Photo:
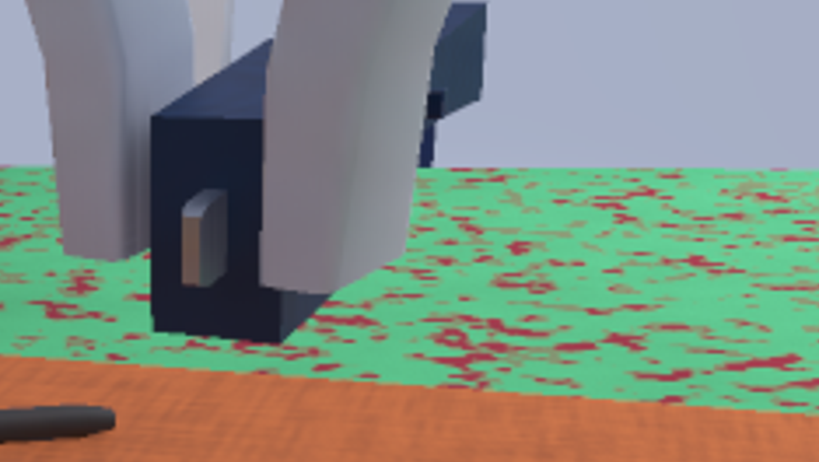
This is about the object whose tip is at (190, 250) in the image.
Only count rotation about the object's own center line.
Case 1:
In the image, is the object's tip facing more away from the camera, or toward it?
Toward

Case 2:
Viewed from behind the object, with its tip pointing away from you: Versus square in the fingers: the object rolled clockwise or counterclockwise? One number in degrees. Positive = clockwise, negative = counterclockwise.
0
